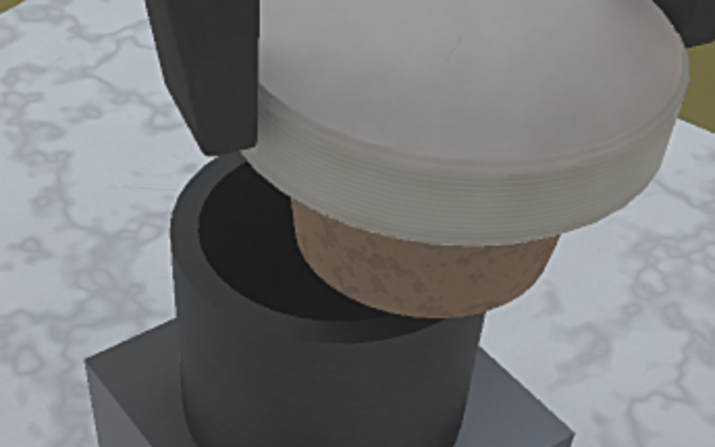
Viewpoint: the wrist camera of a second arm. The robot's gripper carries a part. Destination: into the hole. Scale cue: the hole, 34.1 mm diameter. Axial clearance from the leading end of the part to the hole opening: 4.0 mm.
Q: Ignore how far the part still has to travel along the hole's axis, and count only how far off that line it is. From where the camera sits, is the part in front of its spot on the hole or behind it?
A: in front
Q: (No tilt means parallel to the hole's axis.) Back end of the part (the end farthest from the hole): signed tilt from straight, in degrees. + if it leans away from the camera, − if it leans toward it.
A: 1.7°
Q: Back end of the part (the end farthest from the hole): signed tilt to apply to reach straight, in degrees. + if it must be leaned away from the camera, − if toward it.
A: -1.7°
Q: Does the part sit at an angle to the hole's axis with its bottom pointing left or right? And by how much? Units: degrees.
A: 0.9° left
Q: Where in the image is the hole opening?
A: (333,225)
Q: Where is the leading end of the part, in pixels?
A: (421,231)
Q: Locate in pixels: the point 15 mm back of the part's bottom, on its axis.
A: (439,122)
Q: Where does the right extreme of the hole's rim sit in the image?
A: (470,237)
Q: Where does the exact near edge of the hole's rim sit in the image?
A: (320,320)
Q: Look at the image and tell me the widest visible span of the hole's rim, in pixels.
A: 272
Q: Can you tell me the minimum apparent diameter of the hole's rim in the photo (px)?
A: 178
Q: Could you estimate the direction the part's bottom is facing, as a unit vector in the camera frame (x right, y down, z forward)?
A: [-0.02, 0.67, 0.74]
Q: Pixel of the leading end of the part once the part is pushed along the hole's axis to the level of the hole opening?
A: (418,256)
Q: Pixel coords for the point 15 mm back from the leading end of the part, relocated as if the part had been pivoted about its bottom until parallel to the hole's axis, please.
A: (437,124)
